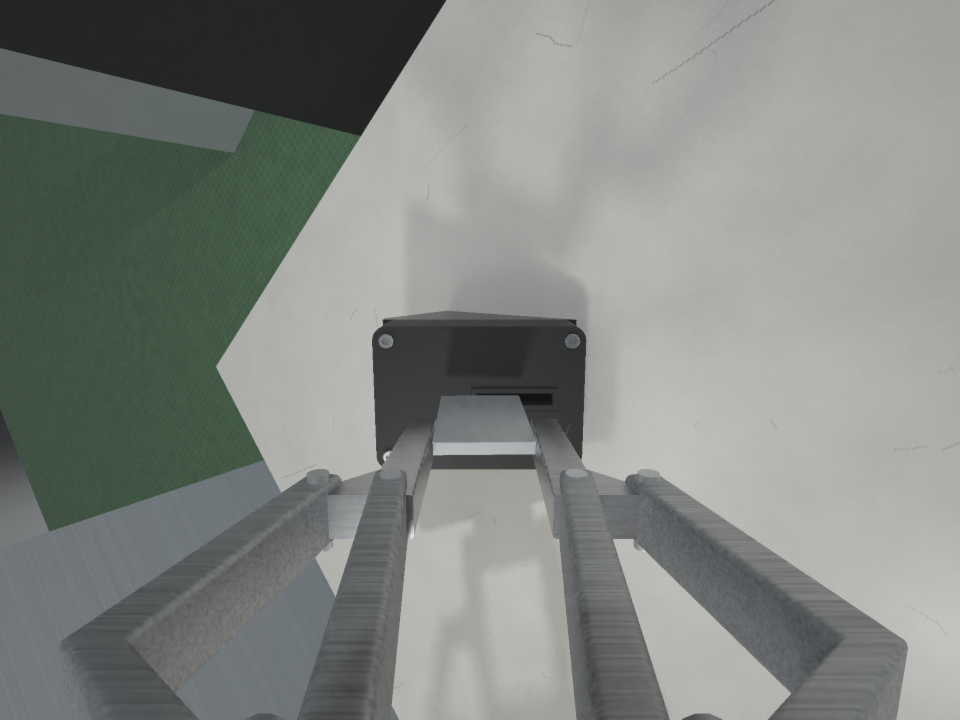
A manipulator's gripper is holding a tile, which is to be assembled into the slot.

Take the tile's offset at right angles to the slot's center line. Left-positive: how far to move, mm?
-13.2 mm
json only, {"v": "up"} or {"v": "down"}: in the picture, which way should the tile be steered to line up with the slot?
{"v": "down"}
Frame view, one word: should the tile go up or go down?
down
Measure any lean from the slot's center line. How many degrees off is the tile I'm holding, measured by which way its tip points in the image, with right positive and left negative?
-2°
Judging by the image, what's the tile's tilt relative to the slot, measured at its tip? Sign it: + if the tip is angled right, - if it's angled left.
-2°
